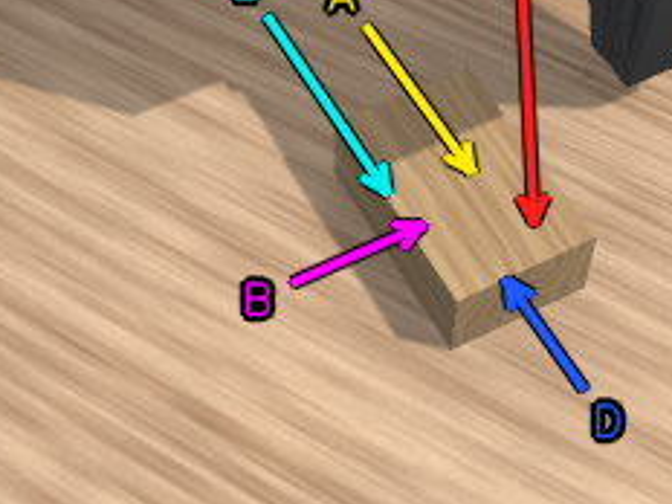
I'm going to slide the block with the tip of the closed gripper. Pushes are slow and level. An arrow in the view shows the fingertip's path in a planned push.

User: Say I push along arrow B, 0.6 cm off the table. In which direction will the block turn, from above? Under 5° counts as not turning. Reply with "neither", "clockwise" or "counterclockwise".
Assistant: neither
